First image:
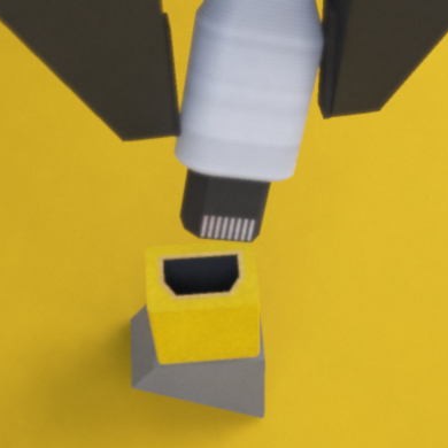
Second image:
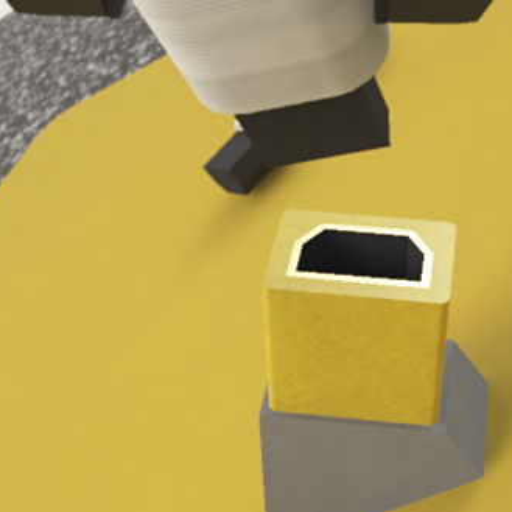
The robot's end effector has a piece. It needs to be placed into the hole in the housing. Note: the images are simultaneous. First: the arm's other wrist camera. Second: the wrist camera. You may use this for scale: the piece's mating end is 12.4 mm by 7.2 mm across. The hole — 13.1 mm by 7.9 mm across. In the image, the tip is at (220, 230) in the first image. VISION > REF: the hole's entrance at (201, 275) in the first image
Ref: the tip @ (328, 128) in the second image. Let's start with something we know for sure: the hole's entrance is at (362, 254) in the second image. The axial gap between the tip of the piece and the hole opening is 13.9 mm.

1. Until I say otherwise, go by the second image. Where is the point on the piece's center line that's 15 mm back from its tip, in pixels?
(277, 30)
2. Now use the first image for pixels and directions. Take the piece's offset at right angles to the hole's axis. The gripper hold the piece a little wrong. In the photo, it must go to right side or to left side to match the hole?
Left side
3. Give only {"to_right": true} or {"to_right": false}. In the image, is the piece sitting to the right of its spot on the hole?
{"to_right": true}
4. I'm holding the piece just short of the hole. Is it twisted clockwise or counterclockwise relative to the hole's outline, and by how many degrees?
Counterclockwise, 5 degrees.
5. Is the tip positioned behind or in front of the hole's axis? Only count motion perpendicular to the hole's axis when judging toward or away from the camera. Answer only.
in front
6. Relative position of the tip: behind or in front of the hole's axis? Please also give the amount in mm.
in front, 1.5 mm
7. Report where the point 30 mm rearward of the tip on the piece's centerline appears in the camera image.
(258, 39)
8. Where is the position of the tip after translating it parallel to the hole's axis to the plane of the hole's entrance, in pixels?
(223, 280)
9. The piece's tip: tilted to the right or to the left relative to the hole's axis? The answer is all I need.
left
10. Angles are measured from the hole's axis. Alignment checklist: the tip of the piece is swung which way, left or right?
left
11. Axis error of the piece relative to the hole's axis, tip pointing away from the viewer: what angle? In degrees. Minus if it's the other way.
-26
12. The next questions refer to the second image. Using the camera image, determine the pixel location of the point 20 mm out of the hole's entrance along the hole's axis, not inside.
(366, 82)
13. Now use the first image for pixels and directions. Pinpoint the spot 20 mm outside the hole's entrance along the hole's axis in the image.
(194, 199)
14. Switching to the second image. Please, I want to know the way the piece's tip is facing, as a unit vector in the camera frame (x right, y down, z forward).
[0.27, 0.37, 0.89]
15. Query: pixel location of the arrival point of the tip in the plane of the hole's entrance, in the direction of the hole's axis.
(329, 242)
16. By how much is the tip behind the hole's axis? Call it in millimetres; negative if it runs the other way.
2.0
